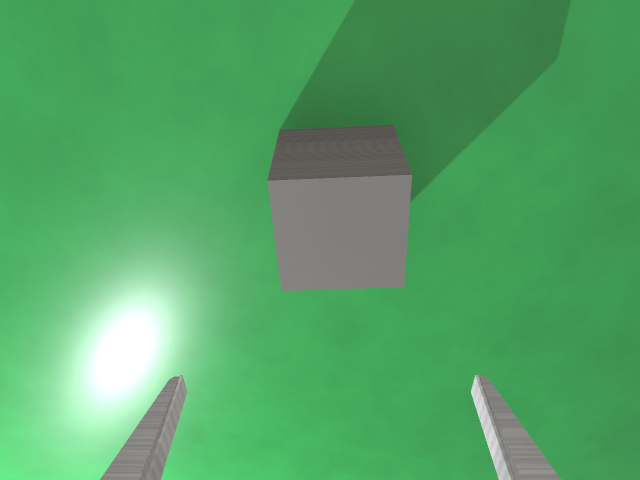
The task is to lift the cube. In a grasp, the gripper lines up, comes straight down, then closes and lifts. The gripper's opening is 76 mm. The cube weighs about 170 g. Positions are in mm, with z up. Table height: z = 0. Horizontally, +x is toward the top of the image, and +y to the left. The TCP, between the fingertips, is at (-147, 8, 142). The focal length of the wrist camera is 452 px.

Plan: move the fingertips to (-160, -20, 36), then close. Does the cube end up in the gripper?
No

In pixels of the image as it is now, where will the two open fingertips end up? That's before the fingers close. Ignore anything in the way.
(306, 217) and (467, 216)

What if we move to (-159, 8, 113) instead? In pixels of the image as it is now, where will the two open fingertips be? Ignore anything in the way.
(213, 334) and (442, 333)

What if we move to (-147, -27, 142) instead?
(317, 384) and (607, 384)

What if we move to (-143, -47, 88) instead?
(373, 251) and (587, 250)

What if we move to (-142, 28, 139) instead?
(109, 358) and (396, 357)

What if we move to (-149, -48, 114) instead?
(385, 314) and (626, 313)

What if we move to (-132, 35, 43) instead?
(175, 170) and (352, 169)
